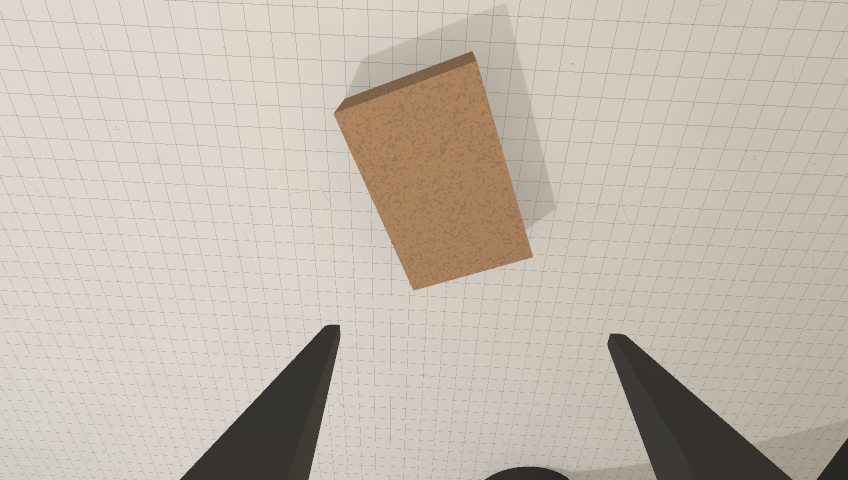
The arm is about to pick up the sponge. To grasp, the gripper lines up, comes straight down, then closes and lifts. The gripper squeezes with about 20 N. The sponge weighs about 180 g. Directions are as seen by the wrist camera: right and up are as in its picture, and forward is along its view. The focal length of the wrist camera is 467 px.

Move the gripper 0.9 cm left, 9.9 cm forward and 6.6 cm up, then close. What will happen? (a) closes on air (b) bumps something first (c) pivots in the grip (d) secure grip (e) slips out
d

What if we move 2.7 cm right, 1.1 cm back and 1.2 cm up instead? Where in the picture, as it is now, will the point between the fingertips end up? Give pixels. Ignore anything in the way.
(568, 300)
